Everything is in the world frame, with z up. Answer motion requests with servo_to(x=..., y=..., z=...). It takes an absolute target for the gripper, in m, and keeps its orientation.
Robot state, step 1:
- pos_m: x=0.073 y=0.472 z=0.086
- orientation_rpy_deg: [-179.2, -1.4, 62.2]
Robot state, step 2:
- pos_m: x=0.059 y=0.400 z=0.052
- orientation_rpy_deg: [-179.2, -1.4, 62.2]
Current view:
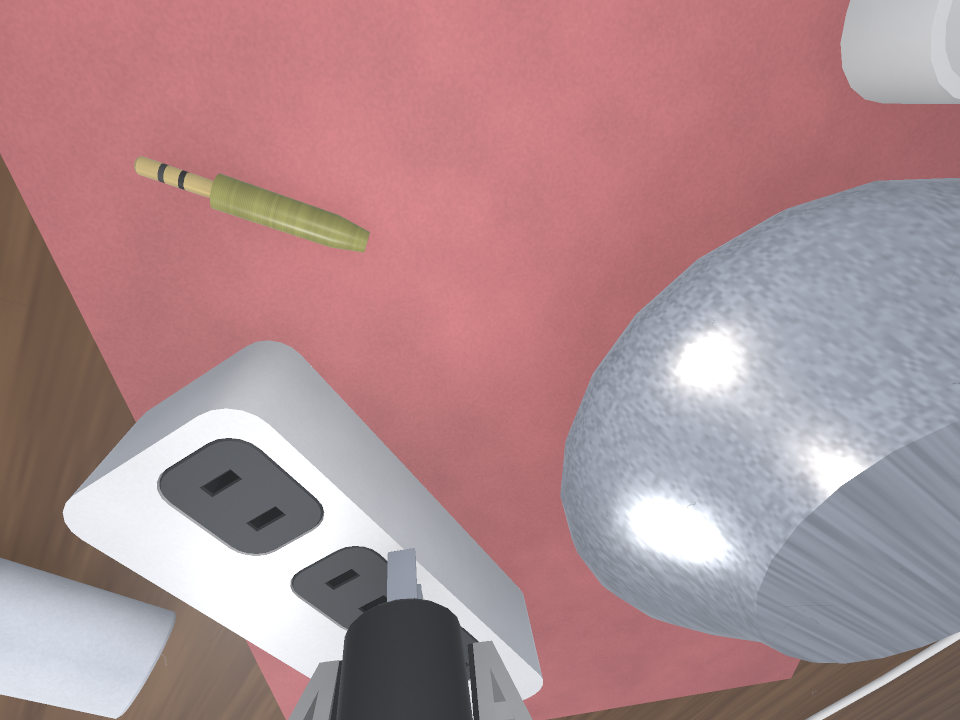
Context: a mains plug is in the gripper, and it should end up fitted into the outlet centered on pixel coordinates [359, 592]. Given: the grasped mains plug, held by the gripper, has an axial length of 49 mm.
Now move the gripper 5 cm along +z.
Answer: servo_to(x=0.059, y=0.400, z=0.102)
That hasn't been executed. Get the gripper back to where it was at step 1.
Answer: servo_to(x=0.073, y=0.472, z=0.086)
